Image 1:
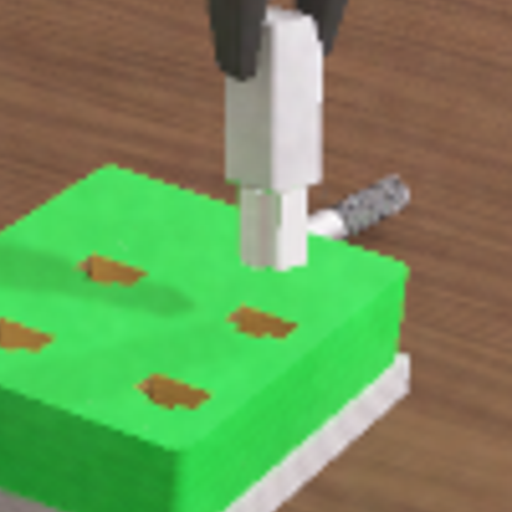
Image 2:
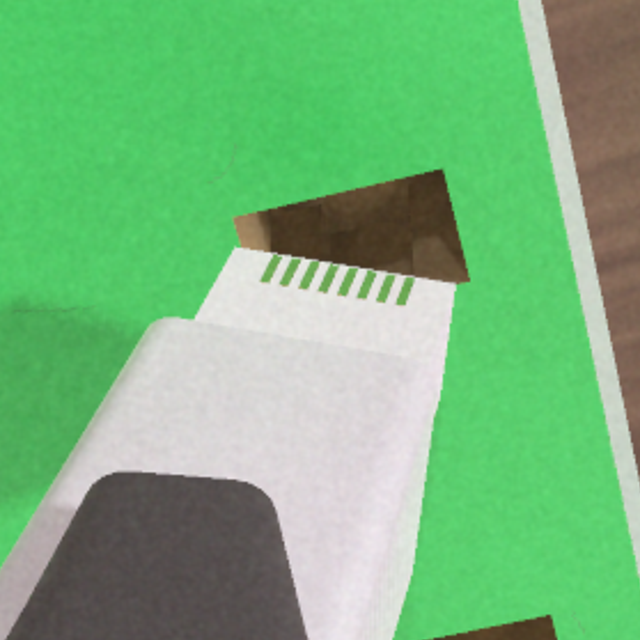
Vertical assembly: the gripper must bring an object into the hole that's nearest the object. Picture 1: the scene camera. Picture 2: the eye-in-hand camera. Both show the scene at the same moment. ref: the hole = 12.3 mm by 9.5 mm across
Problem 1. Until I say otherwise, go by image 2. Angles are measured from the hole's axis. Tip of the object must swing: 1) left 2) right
1

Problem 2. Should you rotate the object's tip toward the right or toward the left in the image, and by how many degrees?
Toward the left, 10.3°

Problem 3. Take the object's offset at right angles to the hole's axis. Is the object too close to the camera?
Yes.

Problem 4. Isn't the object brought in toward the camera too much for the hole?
Yes

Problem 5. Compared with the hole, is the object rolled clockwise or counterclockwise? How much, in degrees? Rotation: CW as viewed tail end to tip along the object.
19.6° clockwise

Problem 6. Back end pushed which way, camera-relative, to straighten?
Away from the camera.

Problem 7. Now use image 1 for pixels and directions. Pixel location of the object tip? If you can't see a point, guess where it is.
(272, 260)

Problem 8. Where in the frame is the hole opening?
(262, 322)

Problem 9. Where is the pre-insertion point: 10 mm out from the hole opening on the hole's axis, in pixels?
(267, 274)

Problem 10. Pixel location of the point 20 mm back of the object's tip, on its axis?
(272, 154)

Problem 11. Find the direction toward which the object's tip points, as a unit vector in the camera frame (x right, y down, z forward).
[-0.02, 0.96, 0.28]

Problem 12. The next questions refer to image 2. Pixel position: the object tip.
(339, 321)

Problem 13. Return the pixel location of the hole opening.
(352, 249)

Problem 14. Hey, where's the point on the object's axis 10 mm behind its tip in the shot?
(302, 405)

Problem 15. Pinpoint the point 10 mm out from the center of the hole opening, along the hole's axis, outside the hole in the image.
(353, 334)

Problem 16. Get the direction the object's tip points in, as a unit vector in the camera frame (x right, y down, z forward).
[0.17, -0.52, 0.84]

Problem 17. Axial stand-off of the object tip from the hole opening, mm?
12 mm

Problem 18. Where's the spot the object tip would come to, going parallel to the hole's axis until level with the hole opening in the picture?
(339, 221)

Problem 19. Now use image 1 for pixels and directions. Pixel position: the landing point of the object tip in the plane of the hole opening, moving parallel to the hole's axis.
(265, 317)
